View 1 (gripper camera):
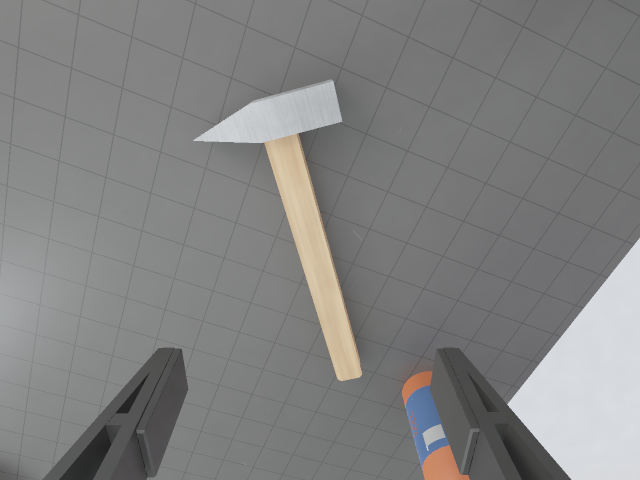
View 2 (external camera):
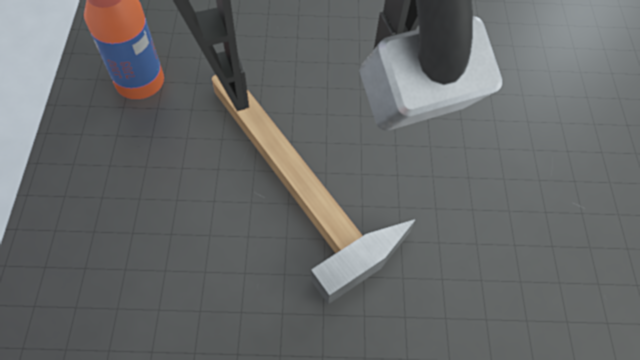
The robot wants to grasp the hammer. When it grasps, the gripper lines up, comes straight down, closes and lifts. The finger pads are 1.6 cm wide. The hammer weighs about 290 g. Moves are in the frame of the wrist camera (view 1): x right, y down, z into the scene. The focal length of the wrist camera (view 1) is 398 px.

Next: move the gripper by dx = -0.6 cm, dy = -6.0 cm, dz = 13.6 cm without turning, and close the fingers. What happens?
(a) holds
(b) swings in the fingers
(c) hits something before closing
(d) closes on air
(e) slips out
a

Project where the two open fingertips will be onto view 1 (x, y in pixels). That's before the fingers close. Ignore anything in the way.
(247, 207) and (363, 208)

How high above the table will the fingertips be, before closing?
1.0 cm

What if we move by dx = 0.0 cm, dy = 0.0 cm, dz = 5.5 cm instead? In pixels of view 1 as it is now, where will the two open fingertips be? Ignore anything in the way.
(227, 328) and (397, 328)

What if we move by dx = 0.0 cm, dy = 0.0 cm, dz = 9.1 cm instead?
(243, 313) and (384, 313)

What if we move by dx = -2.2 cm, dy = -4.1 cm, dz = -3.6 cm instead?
(22, 232) and (375, 234)
